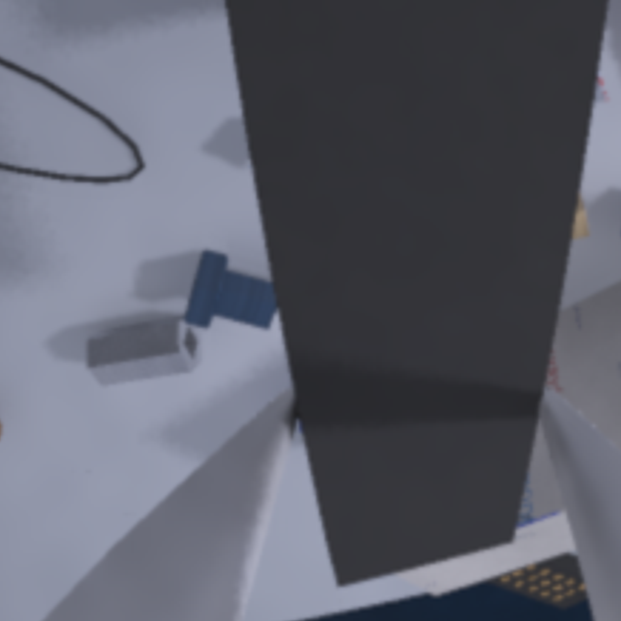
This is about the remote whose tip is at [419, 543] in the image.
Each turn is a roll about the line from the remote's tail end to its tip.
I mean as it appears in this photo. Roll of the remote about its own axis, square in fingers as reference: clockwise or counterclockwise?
Counterclockwise

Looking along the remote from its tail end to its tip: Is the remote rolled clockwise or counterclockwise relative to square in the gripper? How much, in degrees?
Counterclockwise, 16 deg

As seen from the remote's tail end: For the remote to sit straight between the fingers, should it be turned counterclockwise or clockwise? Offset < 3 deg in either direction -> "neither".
Clockwise
